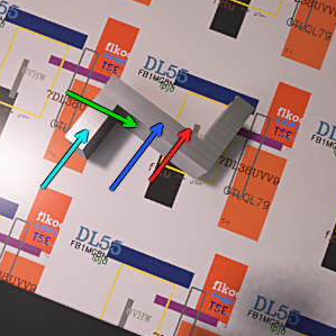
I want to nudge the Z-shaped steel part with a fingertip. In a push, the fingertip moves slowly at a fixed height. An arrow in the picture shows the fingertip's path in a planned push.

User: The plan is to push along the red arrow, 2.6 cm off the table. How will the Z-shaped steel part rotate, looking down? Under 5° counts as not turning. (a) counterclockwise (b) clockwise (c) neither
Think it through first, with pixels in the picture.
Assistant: The push goes from [151, 179] to [188, 130].
In the picture, it goes mostly up.
The center of mass is at [156, 130]. Projected to the push's height, it's at [158, 126].
The push's line passes right of the center of mass.
Pushing up, right of the center of mass, turns it counterclockwise.
Answer: a
